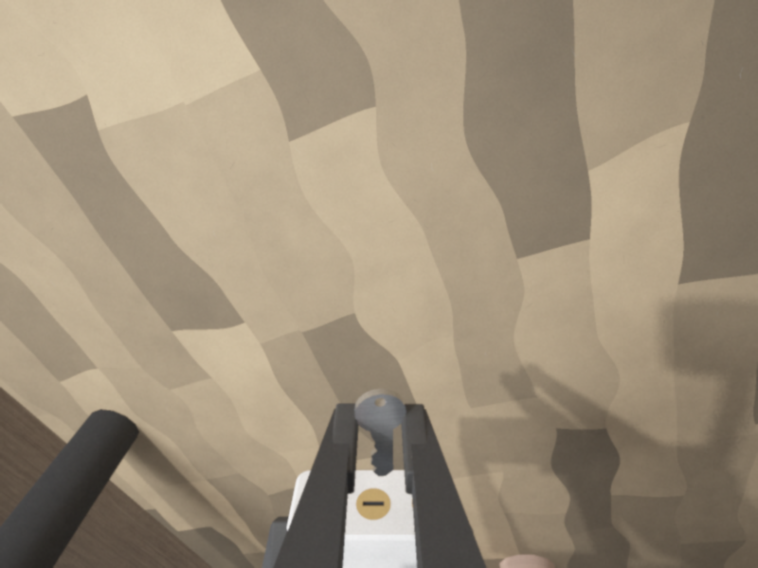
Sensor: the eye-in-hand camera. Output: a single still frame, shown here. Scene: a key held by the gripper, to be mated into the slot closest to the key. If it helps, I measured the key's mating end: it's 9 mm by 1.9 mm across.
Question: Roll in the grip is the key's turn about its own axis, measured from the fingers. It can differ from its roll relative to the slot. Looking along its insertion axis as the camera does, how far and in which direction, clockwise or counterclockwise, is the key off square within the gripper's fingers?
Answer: It's 5.6° counterclockwise off square in the fingers.
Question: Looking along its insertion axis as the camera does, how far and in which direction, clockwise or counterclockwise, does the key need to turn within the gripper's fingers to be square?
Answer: It needs to turn 5.6° clockwise in the fingers.
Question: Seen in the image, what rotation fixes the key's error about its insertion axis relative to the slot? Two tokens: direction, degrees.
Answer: clockwise 5.6
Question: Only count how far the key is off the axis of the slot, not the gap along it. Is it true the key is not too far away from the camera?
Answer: Yes
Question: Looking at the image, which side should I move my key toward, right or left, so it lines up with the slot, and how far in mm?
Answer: Left, 3.7 mm
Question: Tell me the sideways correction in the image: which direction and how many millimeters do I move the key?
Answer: Left, 3.7 mm
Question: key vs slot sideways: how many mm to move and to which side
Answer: 3.7 mm, left
